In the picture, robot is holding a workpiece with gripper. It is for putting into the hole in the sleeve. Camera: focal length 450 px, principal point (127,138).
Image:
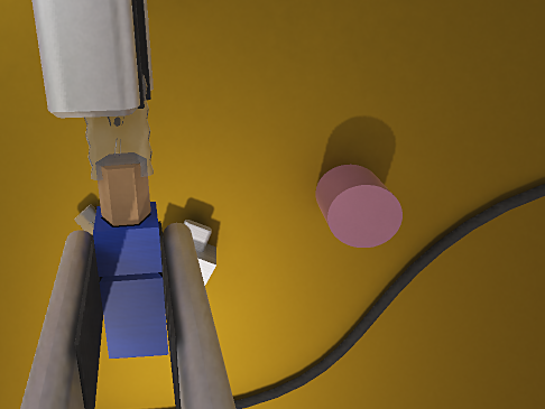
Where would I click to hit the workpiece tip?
(126,215)
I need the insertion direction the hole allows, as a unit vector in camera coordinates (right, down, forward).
[0.09, 0.95, 0.30]
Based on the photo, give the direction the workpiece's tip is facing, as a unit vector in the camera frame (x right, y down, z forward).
[0.09, 0.95, 0.30]
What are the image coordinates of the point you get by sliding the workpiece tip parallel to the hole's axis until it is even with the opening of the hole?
(126,215)
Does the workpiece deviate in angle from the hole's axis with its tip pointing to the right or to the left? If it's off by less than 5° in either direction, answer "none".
none
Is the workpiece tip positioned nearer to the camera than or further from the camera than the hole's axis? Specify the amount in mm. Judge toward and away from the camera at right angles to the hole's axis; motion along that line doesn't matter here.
0.1 mm further
